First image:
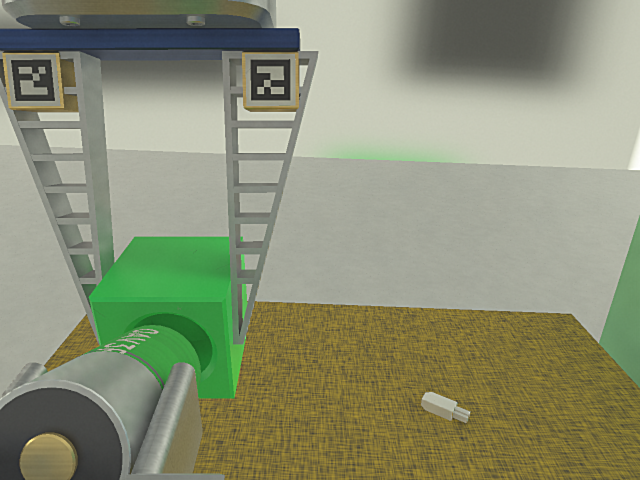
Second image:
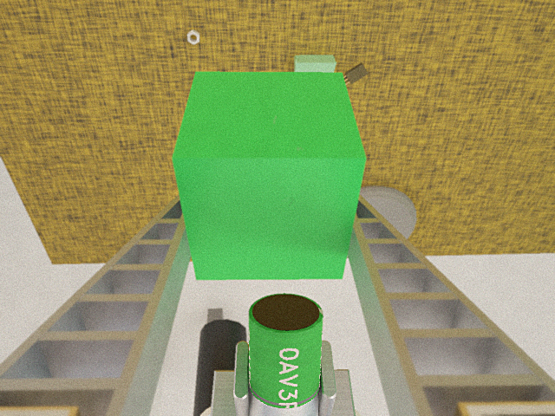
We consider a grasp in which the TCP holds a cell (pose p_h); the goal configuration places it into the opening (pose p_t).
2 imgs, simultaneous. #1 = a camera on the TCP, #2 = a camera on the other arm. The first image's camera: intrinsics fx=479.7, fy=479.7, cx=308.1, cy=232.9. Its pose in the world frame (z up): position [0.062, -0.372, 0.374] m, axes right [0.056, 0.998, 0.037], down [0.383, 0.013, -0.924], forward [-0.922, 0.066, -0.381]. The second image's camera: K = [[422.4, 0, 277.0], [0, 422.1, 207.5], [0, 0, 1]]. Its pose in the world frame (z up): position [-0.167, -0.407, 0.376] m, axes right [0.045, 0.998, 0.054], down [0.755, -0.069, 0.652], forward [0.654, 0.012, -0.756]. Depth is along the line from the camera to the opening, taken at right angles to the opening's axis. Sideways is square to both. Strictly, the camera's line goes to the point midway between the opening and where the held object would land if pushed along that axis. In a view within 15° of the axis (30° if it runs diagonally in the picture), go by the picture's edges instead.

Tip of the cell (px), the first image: (152, 373)
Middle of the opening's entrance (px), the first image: (169, 352)
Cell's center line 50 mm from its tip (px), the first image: (50, 459)
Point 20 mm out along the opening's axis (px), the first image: (151, 396)
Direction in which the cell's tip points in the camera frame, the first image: [0.01, 0.01, 1.00]
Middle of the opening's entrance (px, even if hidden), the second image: (273, 230)
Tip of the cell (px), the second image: (285, 310)
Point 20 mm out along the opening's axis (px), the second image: (273, 268)
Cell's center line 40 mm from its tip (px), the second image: (283, 404)
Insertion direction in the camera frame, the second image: [0.01, -0.73, -0.69]
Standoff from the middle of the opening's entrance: 2.57 cm
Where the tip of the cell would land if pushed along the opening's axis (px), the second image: (288, 263)
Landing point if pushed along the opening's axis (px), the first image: (176, 317)
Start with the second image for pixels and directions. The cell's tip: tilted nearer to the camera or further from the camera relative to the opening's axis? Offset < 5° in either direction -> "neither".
Further
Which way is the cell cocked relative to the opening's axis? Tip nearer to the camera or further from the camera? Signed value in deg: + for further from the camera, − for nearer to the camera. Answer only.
25.8
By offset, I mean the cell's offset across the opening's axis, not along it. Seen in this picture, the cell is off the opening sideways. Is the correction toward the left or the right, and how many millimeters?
Toward the left, 4.7 mm
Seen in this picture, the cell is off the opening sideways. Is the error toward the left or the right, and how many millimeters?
Toward the right, 4.7 mm
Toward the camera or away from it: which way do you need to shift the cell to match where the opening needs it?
Away
